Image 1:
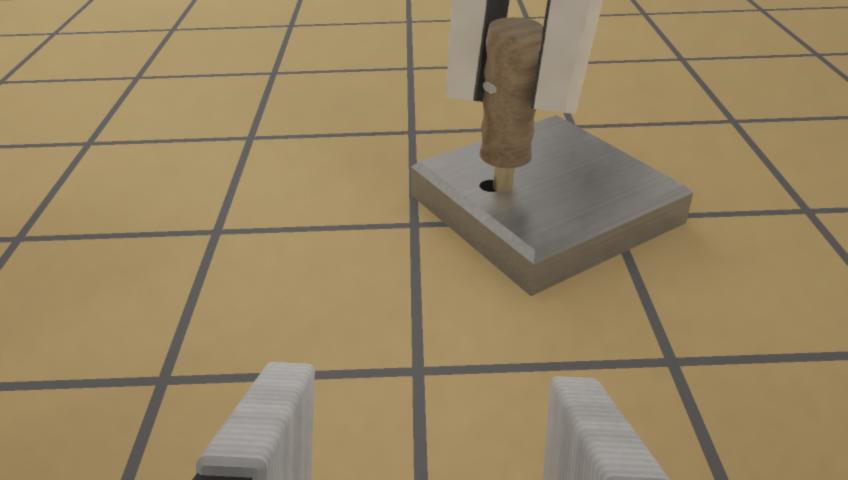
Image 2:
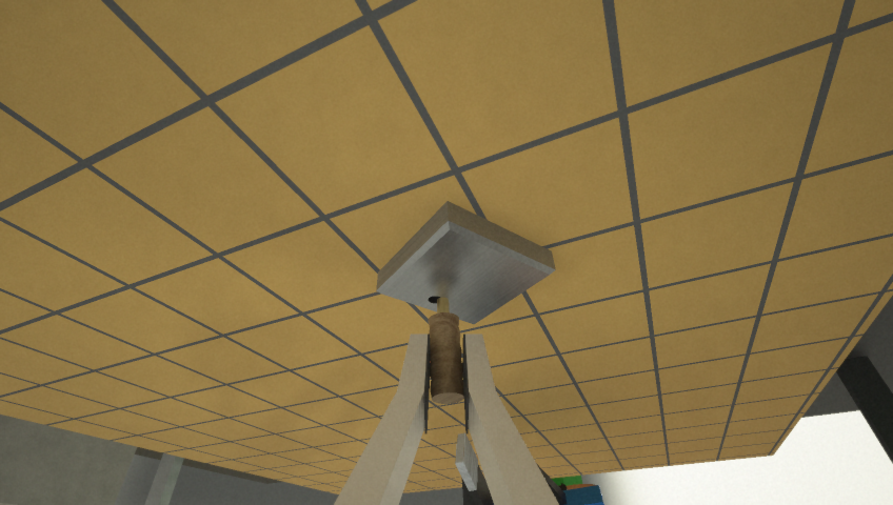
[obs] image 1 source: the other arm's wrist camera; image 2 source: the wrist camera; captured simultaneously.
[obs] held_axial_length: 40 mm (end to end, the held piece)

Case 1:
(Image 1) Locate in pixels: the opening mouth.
(491, 185)
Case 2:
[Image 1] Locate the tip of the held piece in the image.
(502, 187)
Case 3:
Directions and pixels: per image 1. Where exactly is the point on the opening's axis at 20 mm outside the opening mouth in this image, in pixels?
(493, 111)
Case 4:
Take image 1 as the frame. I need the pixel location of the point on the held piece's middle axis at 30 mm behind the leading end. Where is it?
(512, 71)
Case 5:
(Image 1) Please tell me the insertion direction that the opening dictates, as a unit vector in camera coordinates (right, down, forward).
[0.02, 0.81, 0.59]
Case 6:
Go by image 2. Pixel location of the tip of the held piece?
(442, 300)
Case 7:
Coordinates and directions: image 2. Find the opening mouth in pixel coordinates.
(435, 299)
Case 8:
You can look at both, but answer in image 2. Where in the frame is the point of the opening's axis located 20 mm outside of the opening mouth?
(435, 345)
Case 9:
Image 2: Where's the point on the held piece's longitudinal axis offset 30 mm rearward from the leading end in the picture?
(446, 371)
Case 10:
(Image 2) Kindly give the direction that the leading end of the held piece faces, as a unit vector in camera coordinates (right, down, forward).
[-0.05, -0.79, 0.61]
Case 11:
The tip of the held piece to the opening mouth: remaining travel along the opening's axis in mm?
0 mm
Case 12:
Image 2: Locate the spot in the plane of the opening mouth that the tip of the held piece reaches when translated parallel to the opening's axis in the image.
(442, 299)
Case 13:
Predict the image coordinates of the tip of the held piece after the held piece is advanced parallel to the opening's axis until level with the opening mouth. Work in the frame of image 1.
(502, 188)
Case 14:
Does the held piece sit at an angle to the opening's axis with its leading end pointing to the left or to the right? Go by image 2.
left
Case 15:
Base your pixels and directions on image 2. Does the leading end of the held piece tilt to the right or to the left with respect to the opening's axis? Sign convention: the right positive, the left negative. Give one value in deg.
-1.8
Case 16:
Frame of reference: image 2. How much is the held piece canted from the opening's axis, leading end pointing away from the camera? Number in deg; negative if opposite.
-0.1
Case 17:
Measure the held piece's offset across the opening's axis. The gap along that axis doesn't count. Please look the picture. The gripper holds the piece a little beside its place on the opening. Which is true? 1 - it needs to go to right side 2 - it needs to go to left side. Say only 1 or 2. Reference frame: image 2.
2
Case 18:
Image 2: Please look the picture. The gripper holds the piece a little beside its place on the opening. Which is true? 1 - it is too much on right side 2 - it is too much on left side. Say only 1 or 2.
1
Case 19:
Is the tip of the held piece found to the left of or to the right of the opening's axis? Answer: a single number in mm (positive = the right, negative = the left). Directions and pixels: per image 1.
+3
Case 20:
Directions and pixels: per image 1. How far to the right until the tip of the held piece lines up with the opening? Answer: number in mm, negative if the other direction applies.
-3
